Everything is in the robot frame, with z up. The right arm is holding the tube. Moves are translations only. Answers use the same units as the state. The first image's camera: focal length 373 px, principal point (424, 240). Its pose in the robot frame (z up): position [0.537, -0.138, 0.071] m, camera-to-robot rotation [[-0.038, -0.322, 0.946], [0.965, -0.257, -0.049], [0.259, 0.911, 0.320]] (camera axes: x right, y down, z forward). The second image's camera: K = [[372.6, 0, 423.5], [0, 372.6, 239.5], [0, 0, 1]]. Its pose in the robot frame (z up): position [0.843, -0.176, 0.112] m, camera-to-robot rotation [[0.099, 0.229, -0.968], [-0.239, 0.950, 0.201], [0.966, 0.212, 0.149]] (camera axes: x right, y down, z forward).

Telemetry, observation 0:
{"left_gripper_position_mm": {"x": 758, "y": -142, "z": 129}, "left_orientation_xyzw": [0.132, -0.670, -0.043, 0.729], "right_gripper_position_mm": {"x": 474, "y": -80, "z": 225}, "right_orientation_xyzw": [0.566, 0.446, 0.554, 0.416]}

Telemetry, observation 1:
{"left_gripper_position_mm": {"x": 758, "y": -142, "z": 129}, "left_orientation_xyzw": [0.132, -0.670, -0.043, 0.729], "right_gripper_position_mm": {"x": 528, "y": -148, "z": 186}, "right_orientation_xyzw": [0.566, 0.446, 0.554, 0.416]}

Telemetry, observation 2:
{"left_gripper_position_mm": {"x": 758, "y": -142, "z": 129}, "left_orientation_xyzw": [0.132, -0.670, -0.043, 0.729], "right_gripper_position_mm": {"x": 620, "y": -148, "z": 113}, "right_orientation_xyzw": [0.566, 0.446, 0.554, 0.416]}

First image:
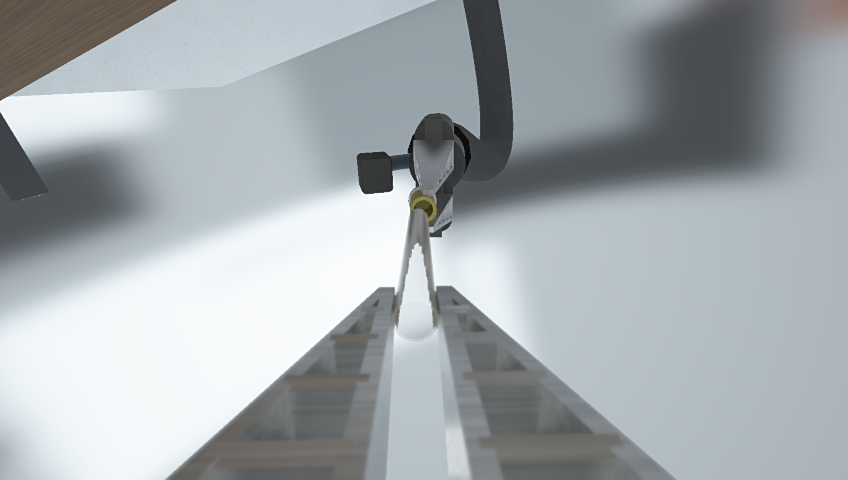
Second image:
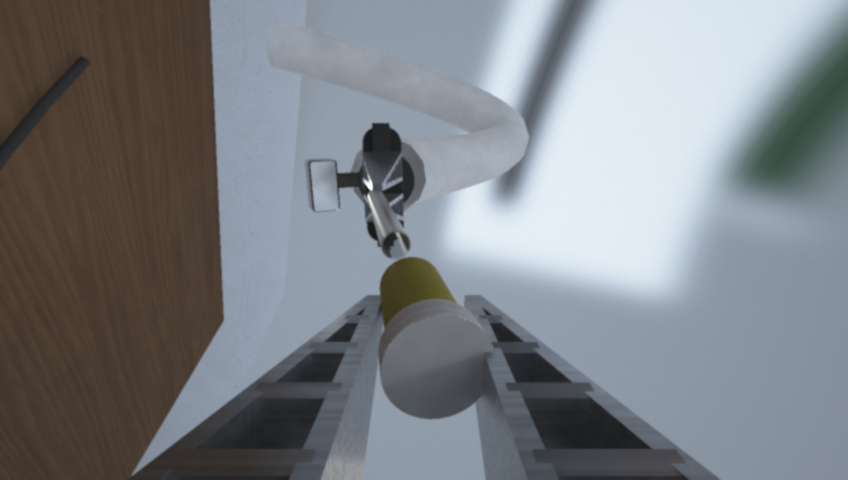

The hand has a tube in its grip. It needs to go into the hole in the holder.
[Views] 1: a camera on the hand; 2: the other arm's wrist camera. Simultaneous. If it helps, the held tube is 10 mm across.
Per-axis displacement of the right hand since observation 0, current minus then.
{"x": 146, "y": -68, "z": -112}
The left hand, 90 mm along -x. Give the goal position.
{"x": 668, "y": -142, "z": 129}
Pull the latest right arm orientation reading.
[0.566, 0.446, 0.554, 0.416]
